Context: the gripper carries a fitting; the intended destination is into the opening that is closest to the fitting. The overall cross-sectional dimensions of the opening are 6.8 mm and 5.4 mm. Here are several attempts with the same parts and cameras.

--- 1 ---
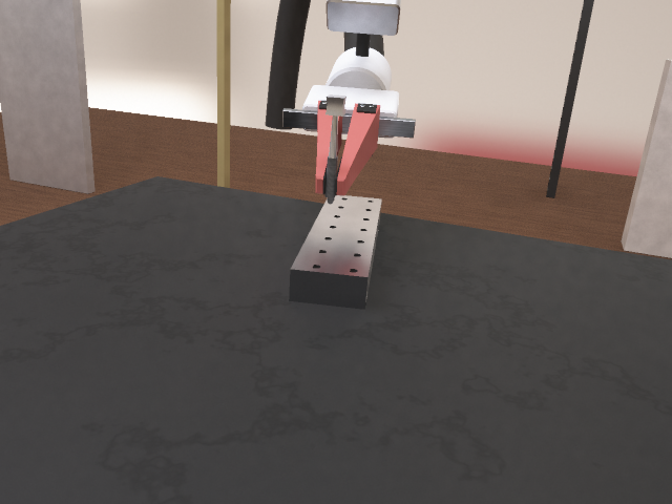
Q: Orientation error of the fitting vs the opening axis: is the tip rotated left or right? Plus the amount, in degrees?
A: 0.0°
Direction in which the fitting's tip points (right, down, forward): [-0.07, 0.94, 0.35]

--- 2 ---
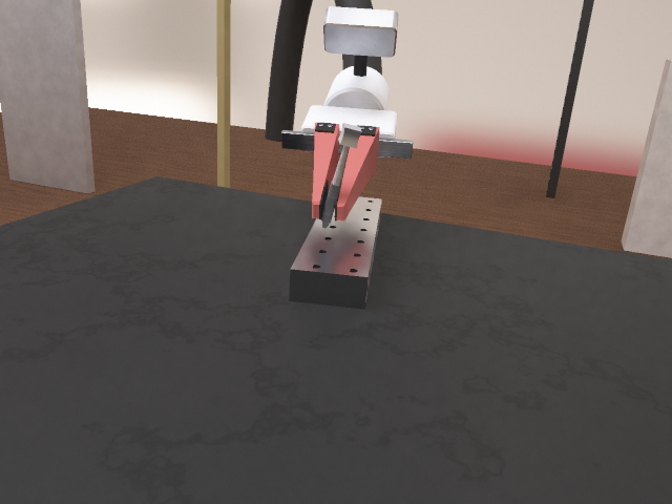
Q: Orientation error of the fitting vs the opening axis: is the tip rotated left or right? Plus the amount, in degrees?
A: 11.6° left
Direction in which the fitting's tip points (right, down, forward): [-0.26, 0.89, 0.37]

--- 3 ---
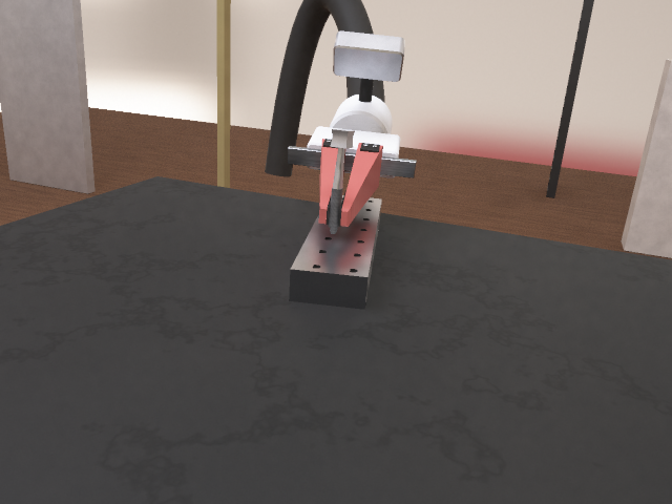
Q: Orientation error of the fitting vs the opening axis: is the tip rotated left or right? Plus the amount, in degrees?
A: 2.0° left
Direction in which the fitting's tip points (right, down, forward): [-0.10, 0.96, 0.25]

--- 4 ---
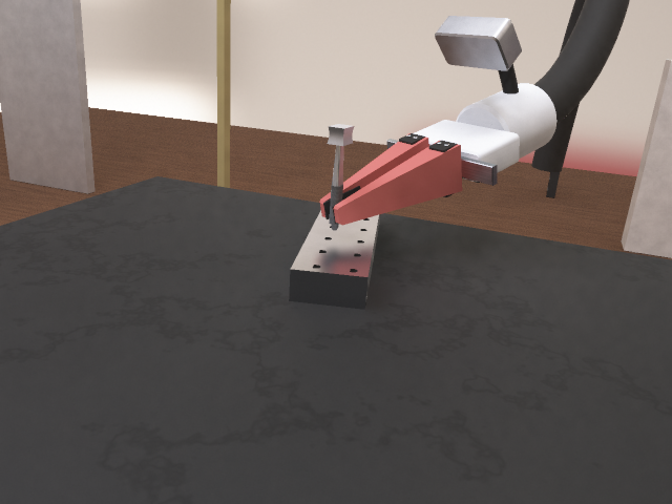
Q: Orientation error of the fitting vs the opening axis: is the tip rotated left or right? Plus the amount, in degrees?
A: 0.0°
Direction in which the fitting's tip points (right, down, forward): [-0.07, 0.94, 0.35]

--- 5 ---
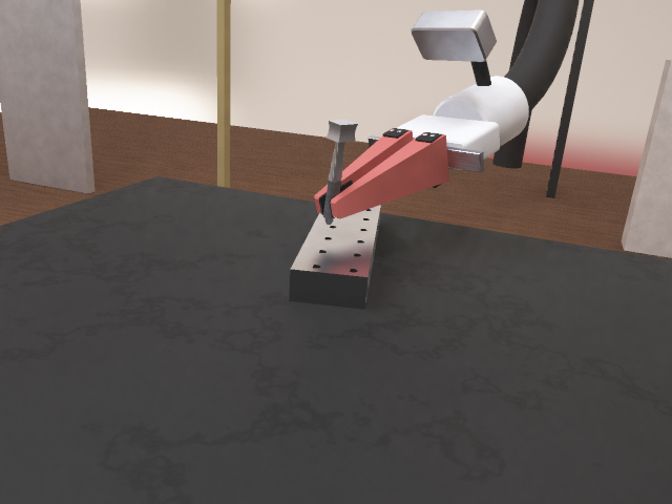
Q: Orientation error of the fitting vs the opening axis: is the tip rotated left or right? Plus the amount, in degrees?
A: 4.3° left
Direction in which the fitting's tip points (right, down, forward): [-0.14, 0.90, 0.41]

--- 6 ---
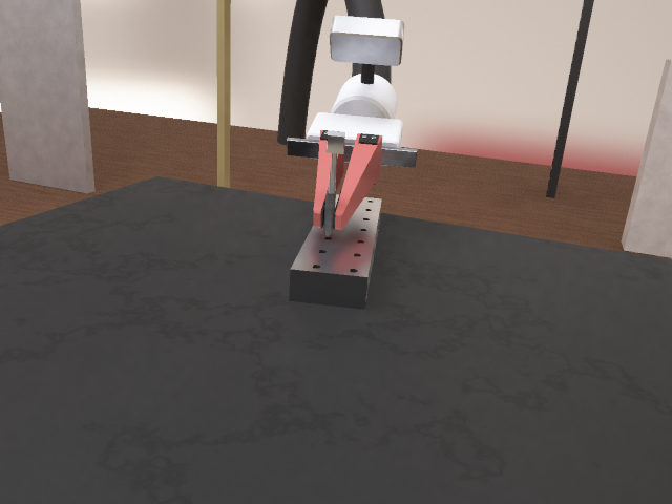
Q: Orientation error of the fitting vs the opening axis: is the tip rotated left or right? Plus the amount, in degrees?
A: 1.3° left
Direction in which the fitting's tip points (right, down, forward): [-0.09, 0.92, 0.38]

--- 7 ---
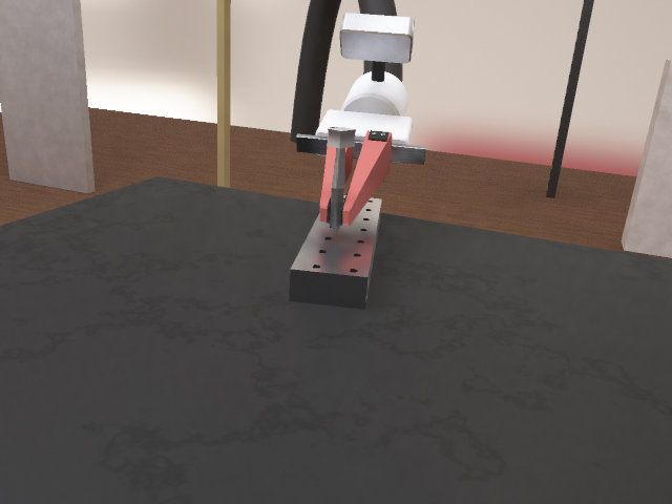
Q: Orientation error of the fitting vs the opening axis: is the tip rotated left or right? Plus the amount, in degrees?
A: 0.0°
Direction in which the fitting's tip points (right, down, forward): [-0.07, 0.94, 0.35]

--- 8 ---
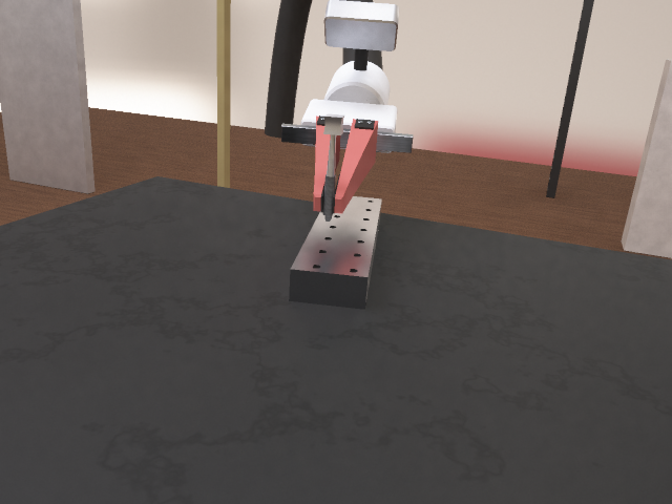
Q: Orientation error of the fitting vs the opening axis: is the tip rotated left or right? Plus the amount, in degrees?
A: 0.2° left
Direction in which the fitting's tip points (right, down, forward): [-0.07, 0.94, 0.33]
